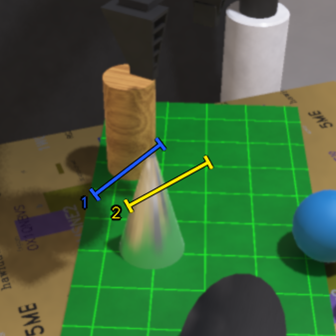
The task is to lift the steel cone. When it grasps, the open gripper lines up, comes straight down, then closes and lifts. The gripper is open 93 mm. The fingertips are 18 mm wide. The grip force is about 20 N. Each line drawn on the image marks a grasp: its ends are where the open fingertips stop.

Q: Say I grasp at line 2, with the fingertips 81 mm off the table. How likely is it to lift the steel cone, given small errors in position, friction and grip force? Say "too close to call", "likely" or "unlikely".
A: unlikely
